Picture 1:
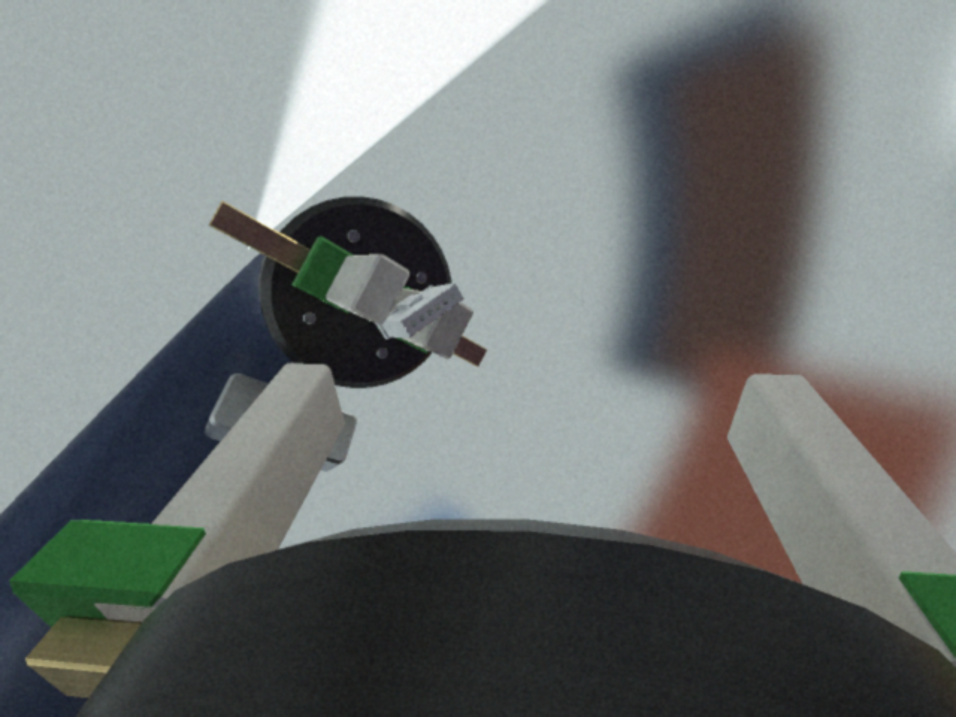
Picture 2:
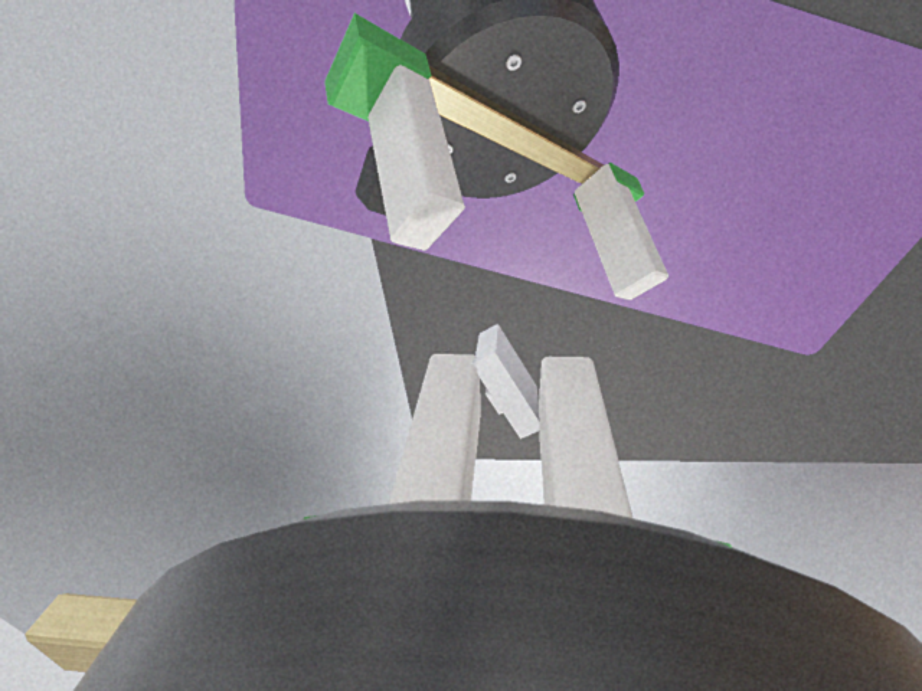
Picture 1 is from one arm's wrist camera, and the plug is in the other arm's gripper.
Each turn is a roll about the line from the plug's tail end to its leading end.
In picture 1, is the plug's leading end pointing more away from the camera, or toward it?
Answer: Toward
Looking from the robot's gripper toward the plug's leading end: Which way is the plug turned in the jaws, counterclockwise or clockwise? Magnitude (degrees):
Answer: 30 degrees counterclockwise
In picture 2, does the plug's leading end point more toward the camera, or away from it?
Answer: Away
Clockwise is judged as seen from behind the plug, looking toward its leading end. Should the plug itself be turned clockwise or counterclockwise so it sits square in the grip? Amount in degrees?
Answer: 30 degrees clockwise
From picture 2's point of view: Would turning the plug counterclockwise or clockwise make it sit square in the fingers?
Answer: Clockwise
